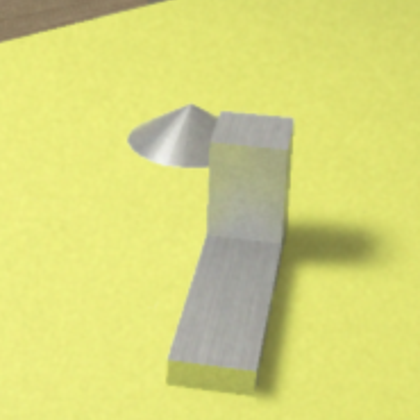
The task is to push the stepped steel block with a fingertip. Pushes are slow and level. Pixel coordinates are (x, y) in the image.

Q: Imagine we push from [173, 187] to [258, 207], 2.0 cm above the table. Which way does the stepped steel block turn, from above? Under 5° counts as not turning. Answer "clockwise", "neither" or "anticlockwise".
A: clockwise
